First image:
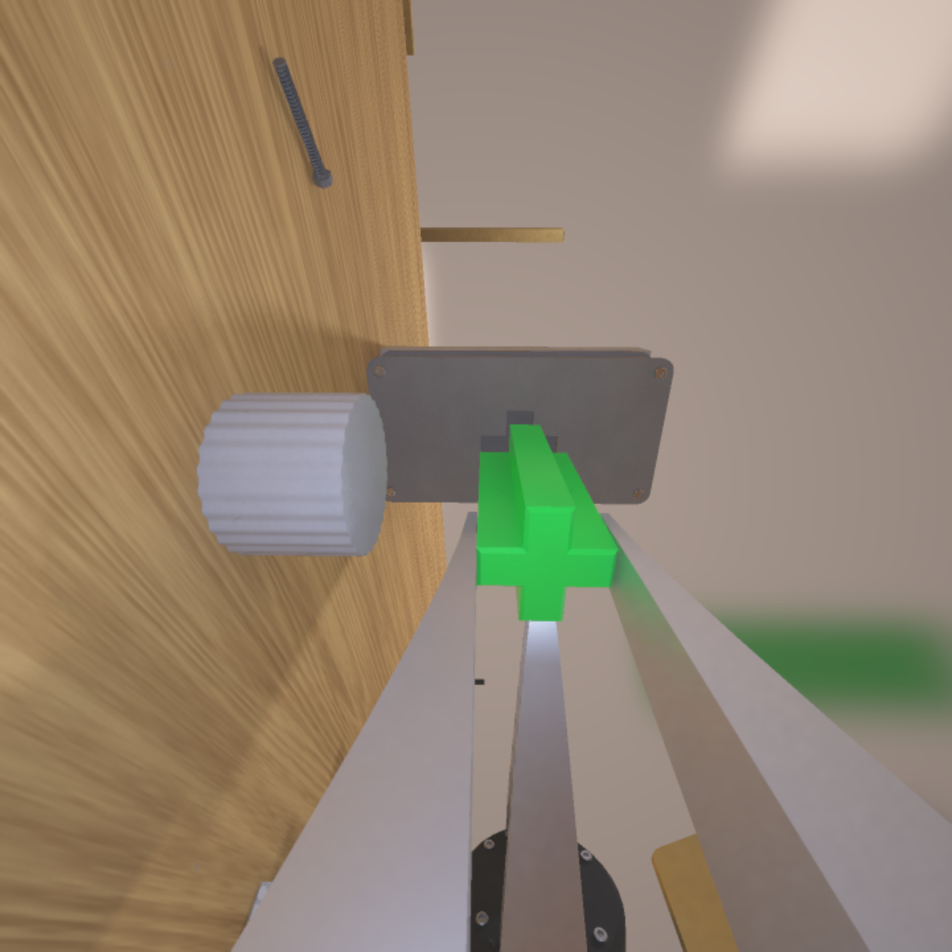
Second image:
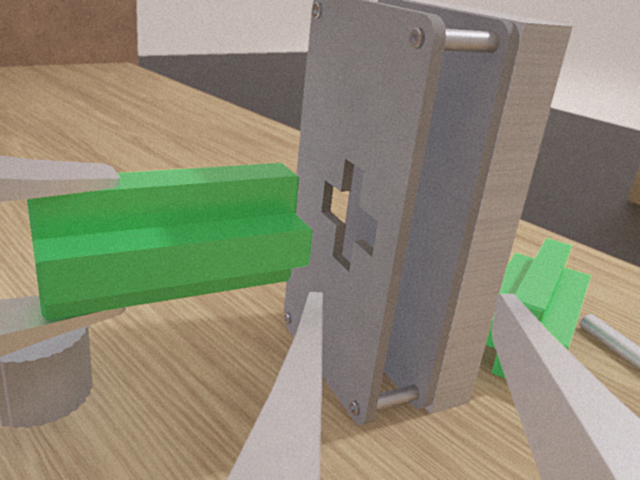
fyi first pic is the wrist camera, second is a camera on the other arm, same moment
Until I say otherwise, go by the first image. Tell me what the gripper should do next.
It's lined up and straight, so slide it straight in.
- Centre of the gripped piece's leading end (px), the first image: (522, 464)
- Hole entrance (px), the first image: (518, 448)
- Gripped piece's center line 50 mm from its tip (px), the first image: (537, 533)
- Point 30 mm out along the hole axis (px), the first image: (525, 475)
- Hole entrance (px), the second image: (347, 216)
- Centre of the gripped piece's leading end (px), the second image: (288, 222)
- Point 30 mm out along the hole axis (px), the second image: (253, 225)
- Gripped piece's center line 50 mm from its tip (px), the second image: (106, 242)
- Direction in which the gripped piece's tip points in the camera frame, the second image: [0.89, -0.12, 0.44]
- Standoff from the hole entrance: 19.4 mm
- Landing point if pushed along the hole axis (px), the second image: (347, 216)
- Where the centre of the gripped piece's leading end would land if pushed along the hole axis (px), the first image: (518, 448)
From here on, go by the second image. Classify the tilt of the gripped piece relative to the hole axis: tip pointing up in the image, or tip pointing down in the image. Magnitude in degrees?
Up, 1°
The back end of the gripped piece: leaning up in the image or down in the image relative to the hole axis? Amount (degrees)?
Down, 1°
